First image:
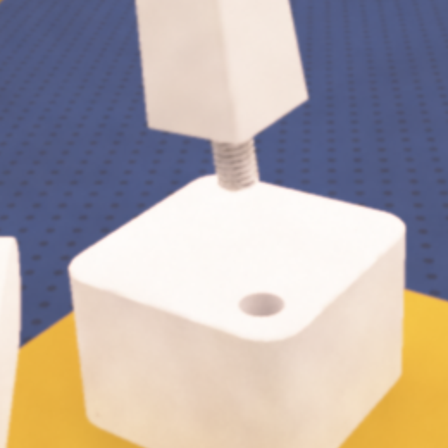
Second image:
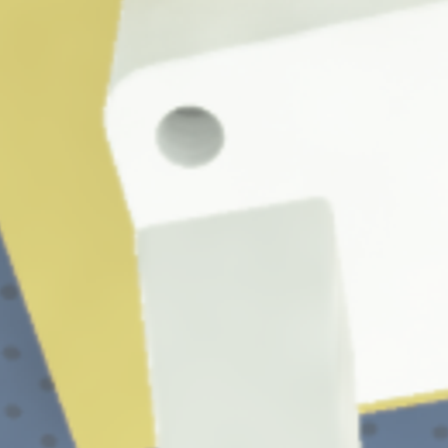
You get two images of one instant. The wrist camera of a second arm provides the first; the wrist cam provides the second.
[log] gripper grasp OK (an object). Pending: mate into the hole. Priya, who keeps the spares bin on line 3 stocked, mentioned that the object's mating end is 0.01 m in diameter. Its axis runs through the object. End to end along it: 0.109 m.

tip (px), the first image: (238, 182)
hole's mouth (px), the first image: (261, 304)
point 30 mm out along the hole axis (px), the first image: (257, 191)
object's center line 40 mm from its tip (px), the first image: (214, 20)
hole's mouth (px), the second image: (189, 137)
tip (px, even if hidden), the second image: (242, 240)
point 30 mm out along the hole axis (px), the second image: (182, 232)
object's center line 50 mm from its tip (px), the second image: (256, 416)
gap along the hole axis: 28.6 mm
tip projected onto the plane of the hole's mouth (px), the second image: (244, 149)
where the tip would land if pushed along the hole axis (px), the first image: (242, 288)
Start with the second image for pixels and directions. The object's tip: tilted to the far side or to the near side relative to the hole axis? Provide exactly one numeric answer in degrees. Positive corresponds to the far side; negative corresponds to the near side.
5
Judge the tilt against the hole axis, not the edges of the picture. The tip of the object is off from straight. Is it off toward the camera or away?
away
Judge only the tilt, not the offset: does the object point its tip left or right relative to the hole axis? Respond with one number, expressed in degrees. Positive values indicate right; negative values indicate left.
-2
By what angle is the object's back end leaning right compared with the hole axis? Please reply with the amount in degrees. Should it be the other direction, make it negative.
2
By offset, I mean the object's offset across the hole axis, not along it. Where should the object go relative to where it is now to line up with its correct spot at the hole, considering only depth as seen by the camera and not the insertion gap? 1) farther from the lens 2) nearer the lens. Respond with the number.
2
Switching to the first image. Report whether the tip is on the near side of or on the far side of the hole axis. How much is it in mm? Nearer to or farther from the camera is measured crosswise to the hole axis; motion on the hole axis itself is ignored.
far side, 7.9 mm
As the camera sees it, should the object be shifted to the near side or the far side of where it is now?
the near side
